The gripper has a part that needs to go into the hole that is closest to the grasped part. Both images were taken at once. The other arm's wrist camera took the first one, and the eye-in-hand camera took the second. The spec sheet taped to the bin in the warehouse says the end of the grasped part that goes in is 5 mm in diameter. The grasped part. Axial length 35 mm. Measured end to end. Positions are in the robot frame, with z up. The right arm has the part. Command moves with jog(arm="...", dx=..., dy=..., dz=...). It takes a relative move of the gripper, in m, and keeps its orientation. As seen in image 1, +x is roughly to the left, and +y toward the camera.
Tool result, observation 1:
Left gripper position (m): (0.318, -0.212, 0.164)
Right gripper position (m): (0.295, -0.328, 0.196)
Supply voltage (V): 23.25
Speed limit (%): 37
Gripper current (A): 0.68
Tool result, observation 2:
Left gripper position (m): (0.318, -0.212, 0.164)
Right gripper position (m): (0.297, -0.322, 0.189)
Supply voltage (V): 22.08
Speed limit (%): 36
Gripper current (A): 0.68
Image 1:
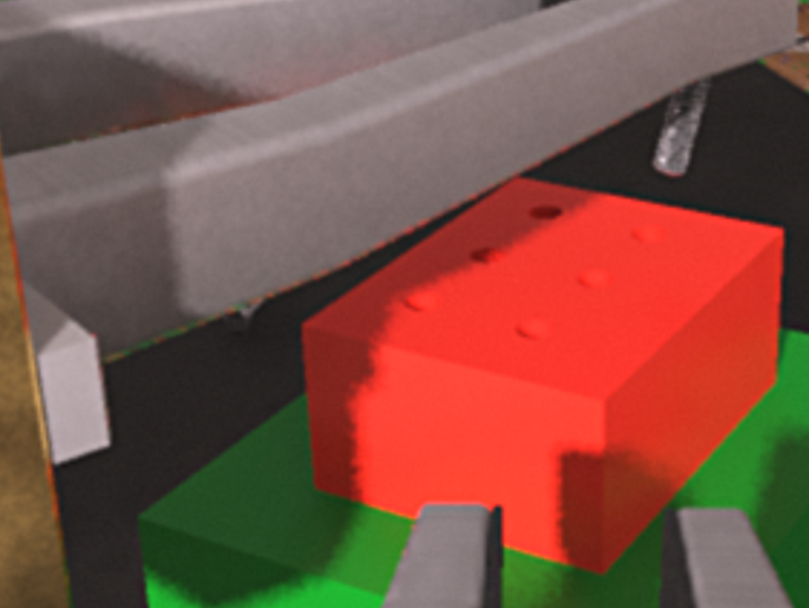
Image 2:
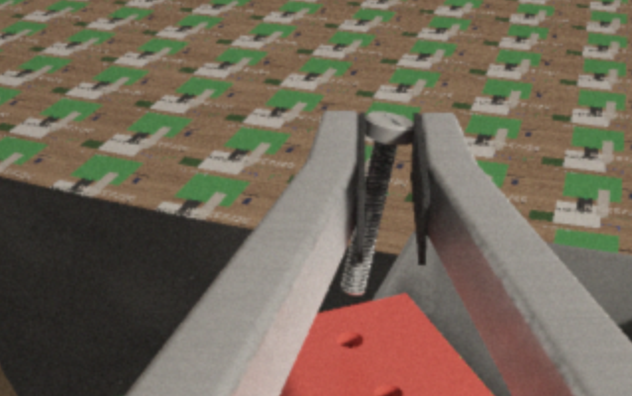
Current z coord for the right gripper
0.189
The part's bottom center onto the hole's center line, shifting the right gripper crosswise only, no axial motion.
jog(arm="right", dx=0.003, dy=0.002, dz=0.000)
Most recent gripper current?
0.68 A
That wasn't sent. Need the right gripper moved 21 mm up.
jog(arm="right", dx=0.000, dy=0.000, dz=0.021)
